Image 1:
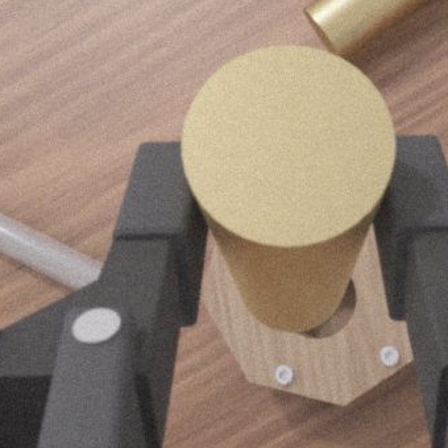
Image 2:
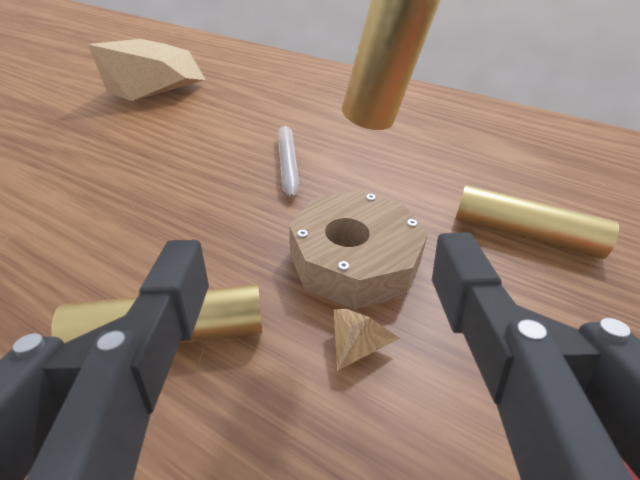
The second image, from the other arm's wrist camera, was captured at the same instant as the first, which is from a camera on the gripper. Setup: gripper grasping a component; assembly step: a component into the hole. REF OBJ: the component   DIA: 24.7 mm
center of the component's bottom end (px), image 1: (292, 277)

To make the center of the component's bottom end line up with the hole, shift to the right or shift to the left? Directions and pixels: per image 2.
left

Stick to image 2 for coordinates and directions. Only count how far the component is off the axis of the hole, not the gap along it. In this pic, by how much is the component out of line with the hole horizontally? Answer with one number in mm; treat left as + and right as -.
-4 mm
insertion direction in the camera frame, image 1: [0.19, 0.25, 0.95]
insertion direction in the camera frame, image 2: [-0.03, 0.75, 0.66]
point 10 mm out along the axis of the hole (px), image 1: (310, 295)

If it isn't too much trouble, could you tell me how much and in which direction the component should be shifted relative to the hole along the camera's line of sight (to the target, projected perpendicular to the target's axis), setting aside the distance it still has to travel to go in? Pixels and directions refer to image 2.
5 mm away from the camera

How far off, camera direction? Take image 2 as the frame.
5 mm too close to the camera.
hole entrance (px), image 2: (347, 231)

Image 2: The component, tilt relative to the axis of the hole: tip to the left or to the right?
left

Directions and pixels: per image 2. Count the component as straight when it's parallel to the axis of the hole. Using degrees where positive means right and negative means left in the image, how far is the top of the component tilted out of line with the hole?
10.5°
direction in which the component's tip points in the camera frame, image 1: [0.01, 0.33, 0.94]
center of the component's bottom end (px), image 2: (368, 114)
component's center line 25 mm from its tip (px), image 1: (291, 255)
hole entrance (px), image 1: (316, 297)
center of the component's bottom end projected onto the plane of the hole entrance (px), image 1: (335, 296)
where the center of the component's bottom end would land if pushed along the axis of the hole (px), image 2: (353, 238)
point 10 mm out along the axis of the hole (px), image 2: (348, 218)

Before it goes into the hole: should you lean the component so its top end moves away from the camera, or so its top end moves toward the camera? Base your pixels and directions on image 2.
away

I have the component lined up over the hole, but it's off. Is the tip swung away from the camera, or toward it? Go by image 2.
Away from the camera.
